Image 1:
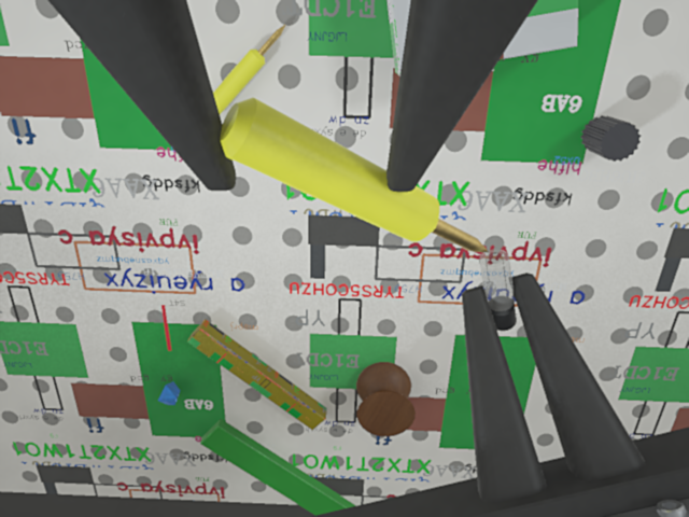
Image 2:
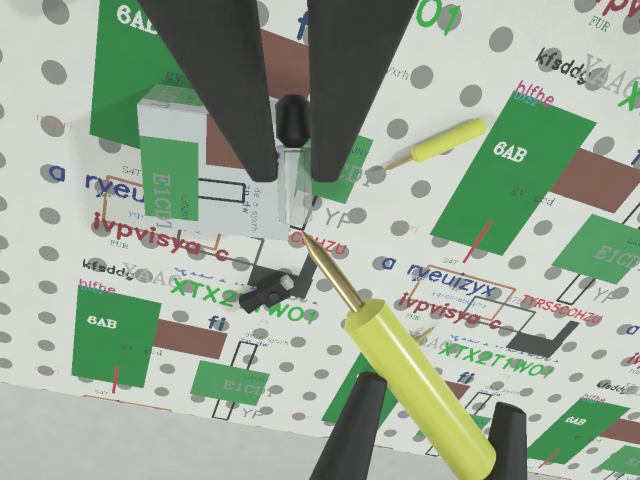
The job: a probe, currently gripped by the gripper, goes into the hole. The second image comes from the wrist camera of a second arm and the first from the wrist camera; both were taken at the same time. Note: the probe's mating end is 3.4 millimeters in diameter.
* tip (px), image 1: (487,251)
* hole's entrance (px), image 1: (493,258)
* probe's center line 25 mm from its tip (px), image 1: (408,212)
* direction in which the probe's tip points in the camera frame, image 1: [0.79, 0.31, 0.54]
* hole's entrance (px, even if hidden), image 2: (295,221)
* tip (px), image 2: (301,231)
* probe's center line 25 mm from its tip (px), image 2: (373,327)
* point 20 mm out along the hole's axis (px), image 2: (297,311)
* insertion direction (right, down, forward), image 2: [0.00, -0.95, -0.31]
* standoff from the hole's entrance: 2 mm
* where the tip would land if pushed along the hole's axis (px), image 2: (301,220)
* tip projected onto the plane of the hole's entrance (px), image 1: (488,258)
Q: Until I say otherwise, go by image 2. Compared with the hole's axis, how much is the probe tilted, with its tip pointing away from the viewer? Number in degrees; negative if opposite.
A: +13
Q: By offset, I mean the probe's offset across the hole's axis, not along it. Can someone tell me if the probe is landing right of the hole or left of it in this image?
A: It's landing right of it.
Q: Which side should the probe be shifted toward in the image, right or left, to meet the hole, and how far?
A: Left, 1 mm
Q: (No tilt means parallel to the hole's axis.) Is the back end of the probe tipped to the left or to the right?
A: right
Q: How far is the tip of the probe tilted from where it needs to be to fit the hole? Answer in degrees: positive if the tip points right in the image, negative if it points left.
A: -36°
